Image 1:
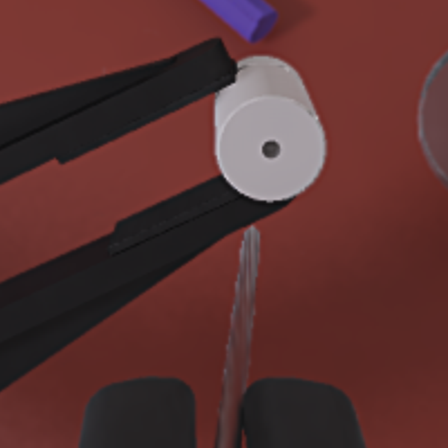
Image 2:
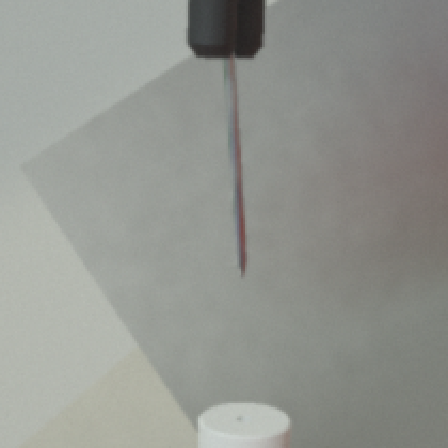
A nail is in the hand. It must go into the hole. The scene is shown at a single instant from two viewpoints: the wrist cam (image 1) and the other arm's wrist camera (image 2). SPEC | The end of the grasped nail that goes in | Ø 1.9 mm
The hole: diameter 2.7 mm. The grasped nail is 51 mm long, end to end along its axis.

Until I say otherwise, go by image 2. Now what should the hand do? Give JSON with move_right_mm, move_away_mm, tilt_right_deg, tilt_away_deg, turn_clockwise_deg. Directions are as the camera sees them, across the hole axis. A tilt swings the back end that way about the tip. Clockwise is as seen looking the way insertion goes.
{"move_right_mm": 1.3, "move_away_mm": 3.8, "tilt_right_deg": 5, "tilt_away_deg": 4, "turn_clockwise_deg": 0}
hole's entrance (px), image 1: [271, 149]
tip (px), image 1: [252, 226]
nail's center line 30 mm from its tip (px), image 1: [236, 369]
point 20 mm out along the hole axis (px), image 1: [284, 206]
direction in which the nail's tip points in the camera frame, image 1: [0.11, -0.10, 0.99]
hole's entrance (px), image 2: [245, 418]
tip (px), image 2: [242, 278]
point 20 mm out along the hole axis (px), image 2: [249, 304]
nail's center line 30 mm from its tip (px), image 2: [230, 89]
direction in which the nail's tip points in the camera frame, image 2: [0.07, 0.97, 0.23]
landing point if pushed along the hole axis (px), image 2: [237, 427]
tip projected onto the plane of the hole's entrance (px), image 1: [243, 150]
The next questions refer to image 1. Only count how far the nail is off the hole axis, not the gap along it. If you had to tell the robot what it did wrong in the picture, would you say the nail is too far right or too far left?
I'd say it's too far left.
